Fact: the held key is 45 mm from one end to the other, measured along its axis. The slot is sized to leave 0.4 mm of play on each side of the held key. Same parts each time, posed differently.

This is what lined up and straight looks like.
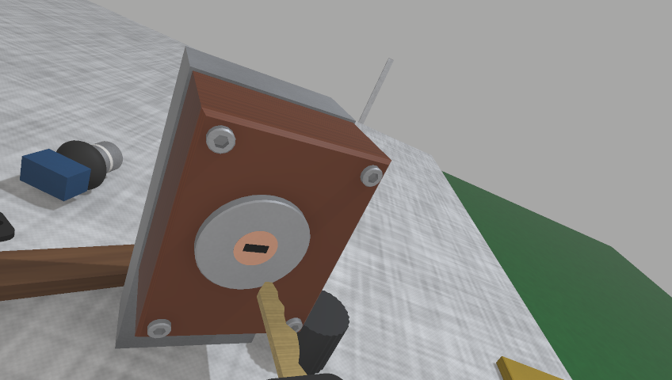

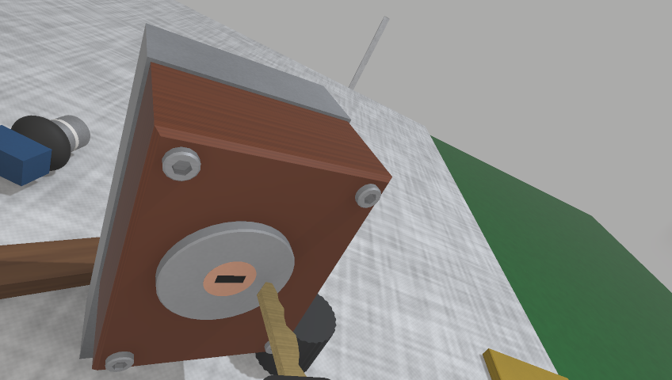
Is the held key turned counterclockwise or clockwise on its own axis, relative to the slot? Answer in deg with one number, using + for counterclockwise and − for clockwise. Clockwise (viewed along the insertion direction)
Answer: -11.7
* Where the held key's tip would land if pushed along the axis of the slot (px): (265, 281)
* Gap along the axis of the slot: 0.14 cm

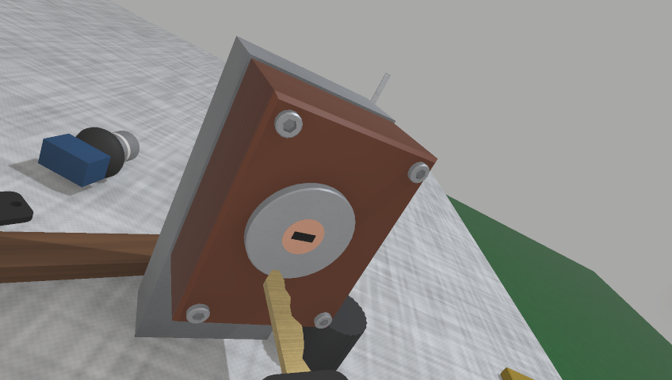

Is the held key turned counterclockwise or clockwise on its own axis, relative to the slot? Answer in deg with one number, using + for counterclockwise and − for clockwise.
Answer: 4.0
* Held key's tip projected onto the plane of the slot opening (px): (264, 242)
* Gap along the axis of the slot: 1.14 cm

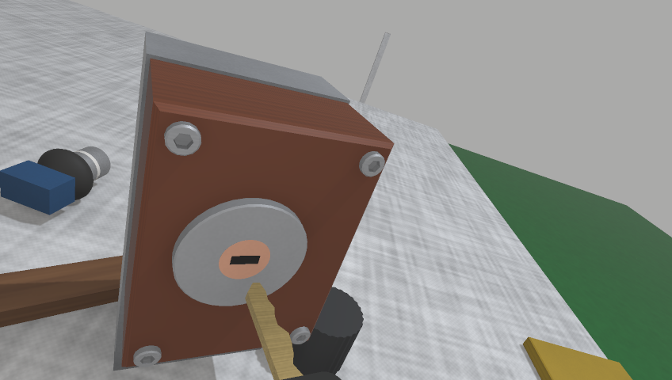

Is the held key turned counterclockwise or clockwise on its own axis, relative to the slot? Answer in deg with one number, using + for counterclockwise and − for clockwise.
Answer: -5.4
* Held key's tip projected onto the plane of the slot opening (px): (252, 276)
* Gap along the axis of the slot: 0.30 cm

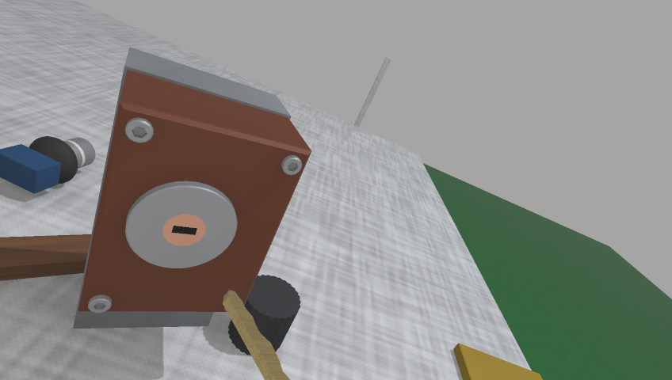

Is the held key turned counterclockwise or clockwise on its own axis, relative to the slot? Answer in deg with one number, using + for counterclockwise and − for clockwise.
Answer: -27.0
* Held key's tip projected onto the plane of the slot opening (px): (213, 209)
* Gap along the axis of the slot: 3.42 cm

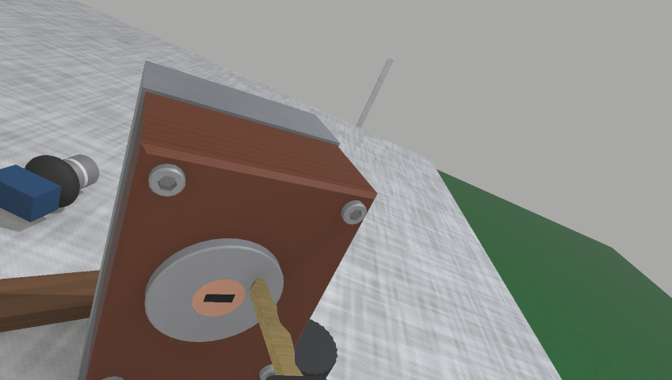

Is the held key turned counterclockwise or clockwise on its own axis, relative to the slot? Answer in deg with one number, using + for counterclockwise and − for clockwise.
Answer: -17.4
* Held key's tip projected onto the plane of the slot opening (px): (257, 280)
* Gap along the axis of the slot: 0.02 cm

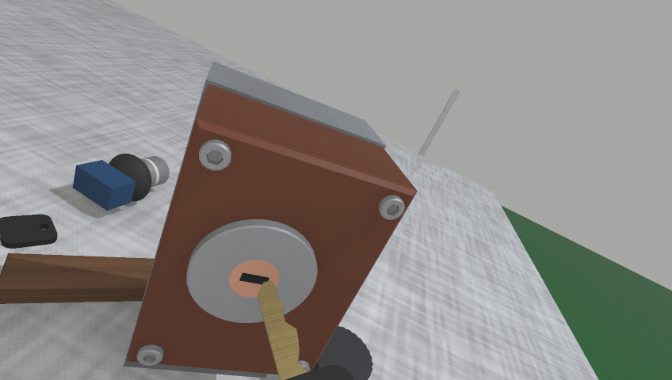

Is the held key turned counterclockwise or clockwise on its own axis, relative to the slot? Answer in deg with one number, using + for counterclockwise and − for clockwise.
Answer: 22.2
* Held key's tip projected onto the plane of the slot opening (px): (267, 280)
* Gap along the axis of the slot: 0.12 cm

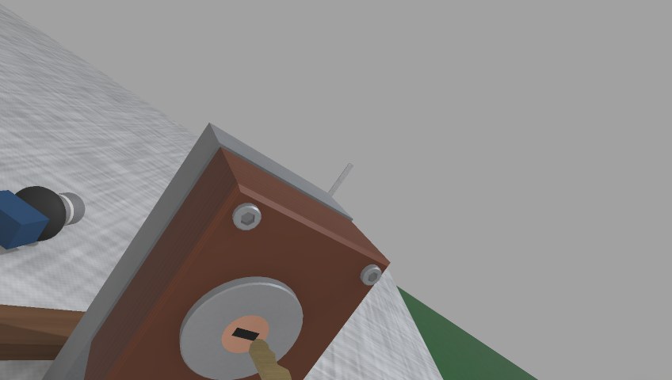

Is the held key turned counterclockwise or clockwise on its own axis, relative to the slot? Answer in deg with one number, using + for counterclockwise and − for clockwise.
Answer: 16.8
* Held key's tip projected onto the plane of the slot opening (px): (256, 337)
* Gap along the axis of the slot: 0.18 cm
